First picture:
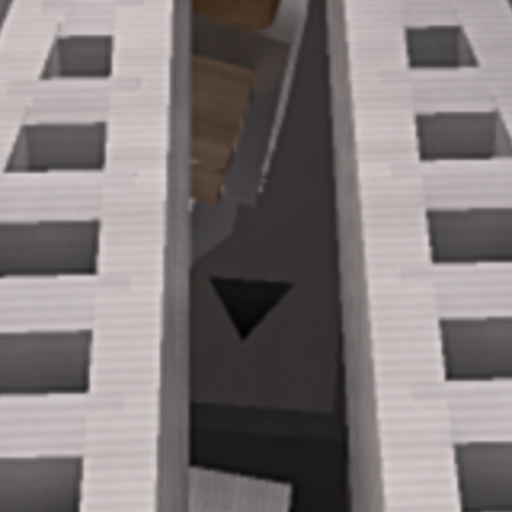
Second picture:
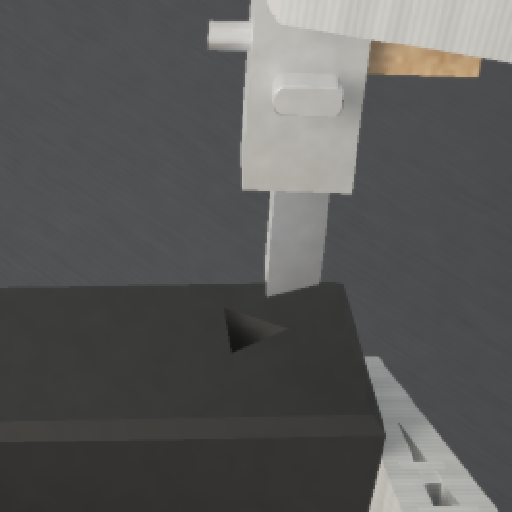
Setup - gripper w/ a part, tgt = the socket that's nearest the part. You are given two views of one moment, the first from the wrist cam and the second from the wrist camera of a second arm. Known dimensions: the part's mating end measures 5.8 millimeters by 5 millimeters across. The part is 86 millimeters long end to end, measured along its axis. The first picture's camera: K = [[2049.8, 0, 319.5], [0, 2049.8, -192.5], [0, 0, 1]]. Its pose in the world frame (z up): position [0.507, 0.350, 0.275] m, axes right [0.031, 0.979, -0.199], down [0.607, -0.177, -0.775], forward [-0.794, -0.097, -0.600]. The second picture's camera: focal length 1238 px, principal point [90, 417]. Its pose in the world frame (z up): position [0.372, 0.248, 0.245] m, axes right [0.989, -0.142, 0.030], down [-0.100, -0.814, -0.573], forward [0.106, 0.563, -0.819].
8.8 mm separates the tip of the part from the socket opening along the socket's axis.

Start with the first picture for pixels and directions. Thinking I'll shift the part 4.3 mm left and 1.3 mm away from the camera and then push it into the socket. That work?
Not yet. That move goes the wrong way. Swing the part's tail end 9 degrees left, pivoting on its tip. Roll it 7 degrees counterclockwise, as seen from its tail end. Move the part 4.3 mm right and 1.3 mm away from the camera. Then slide it straight in.
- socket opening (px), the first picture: [248, 300]
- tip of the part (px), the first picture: [189, 241]
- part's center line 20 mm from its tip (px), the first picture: [226, 56]
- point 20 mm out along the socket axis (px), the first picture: [243, 122]
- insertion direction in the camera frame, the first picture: [0.00, 0.79, 0.61]
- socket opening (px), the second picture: [247, 329]
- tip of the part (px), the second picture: [283, 283]
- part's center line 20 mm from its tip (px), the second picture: [303, 68]
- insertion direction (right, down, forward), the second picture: [0.00, 0.73, 0.69]
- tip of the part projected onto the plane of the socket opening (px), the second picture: [273, 355]
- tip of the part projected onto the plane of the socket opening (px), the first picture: [193, 316]
